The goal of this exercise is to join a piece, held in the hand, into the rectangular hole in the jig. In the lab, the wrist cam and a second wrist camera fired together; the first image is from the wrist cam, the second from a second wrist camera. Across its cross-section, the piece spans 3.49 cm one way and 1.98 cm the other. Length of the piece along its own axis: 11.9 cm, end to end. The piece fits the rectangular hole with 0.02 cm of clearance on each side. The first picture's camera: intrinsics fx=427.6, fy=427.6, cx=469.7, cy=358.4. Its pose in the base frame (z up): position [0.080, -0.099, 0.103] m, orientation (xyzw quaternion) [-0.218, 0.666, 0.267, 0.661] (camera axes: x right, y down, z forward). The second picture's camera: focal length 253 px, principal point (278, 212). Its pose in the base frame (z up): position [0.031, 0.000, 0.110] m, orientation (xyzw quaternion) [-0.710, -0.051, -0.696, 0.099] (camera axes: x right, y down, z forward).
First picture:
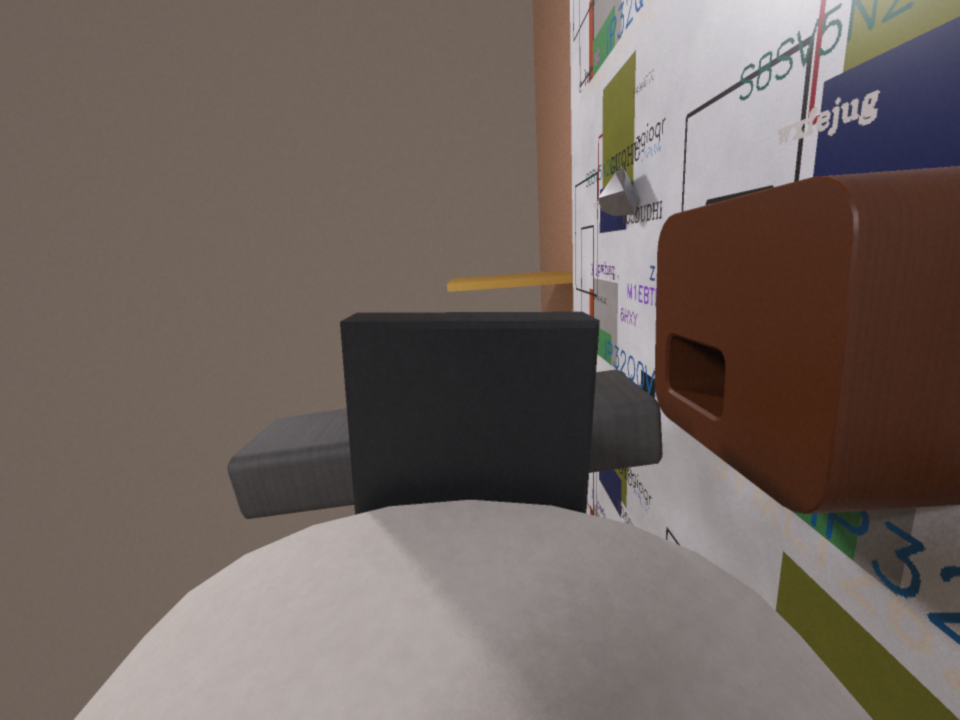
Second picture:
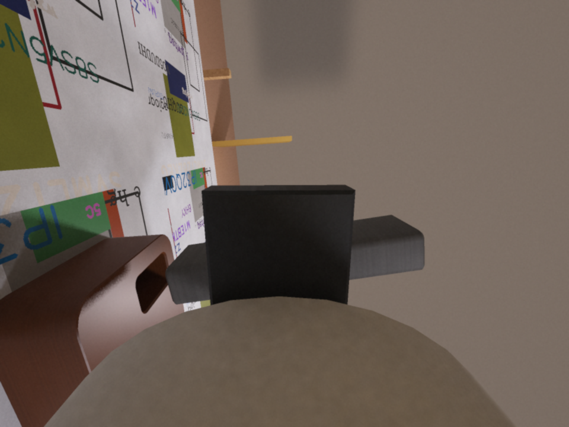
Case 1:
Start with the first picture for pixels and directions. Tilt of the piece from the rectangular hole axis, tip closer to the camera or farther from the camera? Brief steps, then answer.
If it were straight, the piece would be seen about 70° from end-on
It's seen about 72° from end-on
Its rear end leans 72 - 70 = 2° farther from the camera, so its tip points closer to the camera
Answer: Closer
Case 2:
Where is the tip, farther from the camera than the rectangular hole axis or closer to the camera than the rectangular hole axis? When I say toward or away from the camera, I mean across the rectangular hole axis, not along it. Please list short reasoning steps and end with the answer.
The first picture: tip at (639, 411), rectangular hole at (691, 373)
The second picture: tip at (181, 272), rectangular hole at (155, 280)
Let g be the gap along the axis, d the offset away from the first picture's camera, and s the offset downward in the first picture
s ≈ 10.9 mm
In the first picture it looks 15.2 mm out along the axis: 0.9 g + 0.44 d - 0.02 s = 15.2
In the second picture it looks -3.2 mm across the axis (down is positive): -0.73 d - 0.68 s = -3.2
Solving: g = 20.0 mm, d = -5.8 mm
Answer: Closer
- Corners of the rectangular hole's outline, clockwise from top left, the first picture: (667, 333), (724, 353), (720, 421), (665, 387)
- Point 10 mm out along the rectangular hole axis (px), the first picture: (659, 375)
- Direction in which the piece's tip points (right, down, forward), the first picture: [0.99, -0.15, -0.04]
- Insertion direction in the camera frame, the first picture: [1.00, -0.07, -0.02]
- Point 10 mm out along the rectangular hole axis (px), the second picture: (172, 278)
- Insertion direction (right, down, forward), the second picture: [-1.00, 0.07, 0.01]
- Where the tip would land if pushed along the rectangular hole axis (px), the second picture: (144, 274)
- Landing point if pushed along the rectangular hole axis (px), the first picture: (704, 407)
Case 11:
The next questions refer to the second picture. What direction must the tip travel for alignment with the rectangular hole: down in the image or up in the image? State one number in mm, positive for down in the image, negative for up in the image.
+3.3
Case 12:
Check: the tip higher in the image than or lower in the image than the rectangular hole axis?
Higher
